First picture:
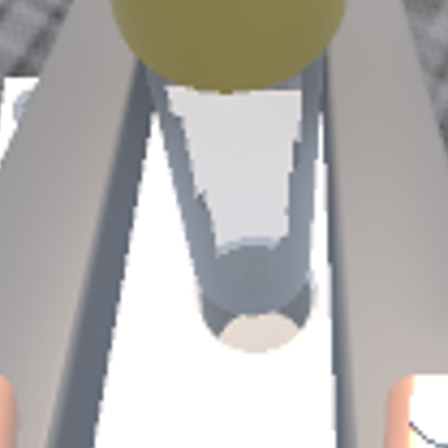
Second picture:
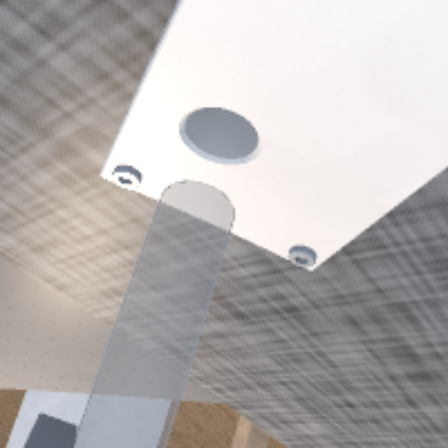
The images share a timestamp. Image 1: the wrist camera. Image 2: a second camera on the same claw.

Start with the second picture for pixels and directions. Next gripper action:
It's lined up and straight, so slide it straight in.
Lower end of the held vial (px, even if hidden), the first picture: [251, 261]
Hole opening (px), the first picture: [255, 296]
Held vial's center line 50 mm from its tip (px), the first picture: [237, 88]
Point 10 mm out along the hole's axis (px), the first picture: [253, 275]
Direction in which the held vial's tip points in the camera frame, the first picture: [0.01, 0.46, 0.89]
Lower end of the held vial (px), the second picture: [199, 202]
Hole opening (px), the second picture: [220, 137]
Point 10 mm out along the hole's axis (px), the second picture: [207, 175]
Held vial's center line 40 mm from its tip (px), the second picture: [132, 406]
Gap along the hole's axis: 16.6 mm
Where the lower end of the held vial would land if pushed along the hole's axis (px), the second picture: [220, 136]
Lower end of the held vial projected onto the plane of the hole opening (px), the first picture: [255, 297]
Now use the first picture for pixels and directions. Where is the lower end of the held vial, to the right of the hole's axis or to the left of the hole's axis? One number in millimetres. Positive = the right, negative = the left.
0.0
